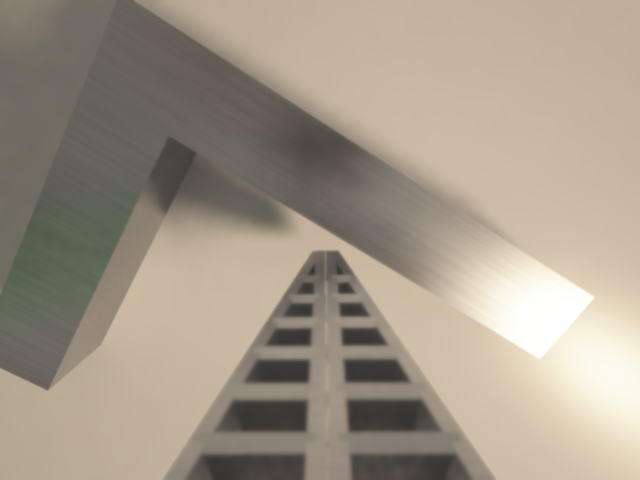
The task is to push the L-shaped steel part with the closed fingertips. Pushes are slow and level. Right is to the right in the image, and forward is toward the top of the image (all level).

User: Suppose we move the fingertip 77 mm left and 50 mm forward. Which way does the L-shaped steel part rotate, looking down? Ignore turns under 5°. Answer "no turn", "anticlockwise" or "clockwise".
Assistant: no turn
